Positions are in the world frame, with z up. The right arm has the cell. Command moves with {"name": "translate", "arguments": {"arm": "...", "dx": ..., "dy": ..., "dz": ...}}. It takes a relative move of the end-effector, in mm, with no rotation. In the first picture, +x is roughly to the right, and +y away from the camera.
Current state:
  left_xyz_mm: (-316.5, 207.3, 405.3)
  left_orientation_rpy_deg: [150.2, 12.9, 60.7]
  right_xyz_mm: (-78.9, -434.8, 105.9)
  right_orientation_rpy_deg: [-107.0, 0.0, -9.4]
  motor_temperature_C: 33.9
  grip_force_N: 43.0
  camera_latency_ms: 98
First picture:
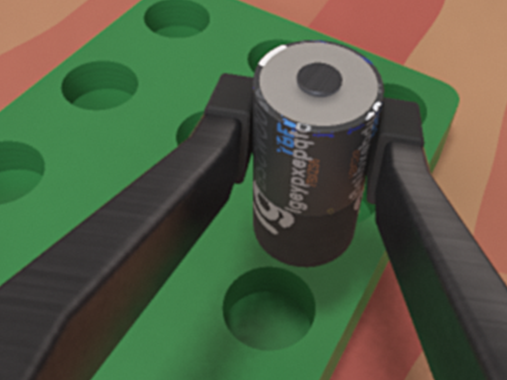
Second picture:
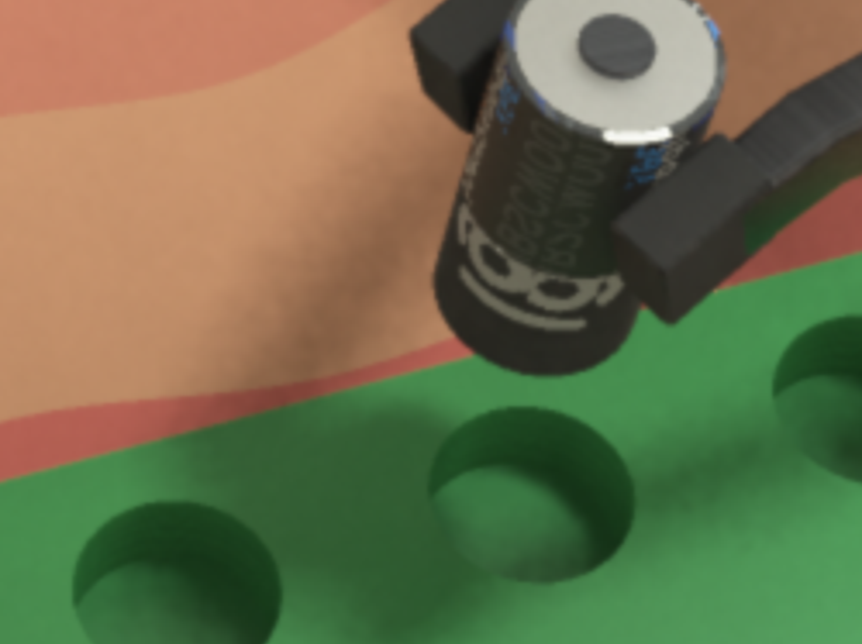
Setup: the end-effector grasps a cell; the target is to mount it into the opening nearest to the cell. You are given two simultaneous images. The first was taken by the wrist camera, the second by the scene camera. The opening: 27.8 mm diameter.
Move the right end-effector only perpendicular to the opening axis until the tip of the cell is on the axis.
{"name": "translate", "arguments": {"arm": "right", "dx": -6.5, "dy": -0.2, "dz": 0.0}}
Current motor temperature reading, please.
33.9 C
